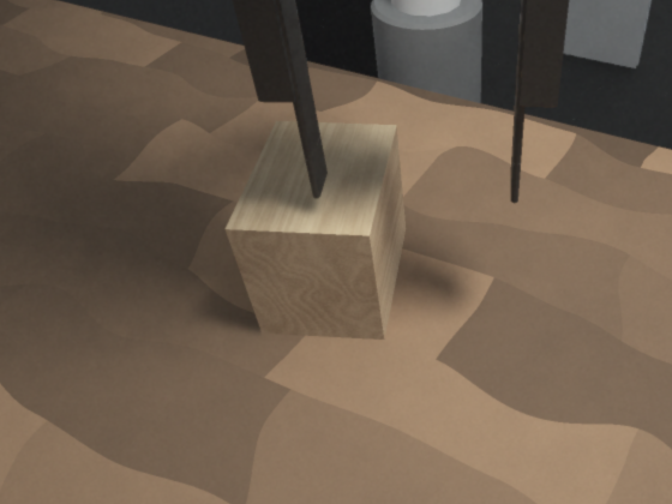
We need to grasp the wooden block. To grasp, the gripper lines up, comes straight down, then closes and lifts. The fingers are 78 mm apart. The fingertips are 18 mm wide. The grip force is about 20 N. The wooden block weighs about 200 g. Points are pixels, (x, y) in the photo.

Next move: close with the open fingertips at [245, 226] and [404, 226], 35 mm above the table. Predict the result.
It's held firmly, and lifts cleanly.
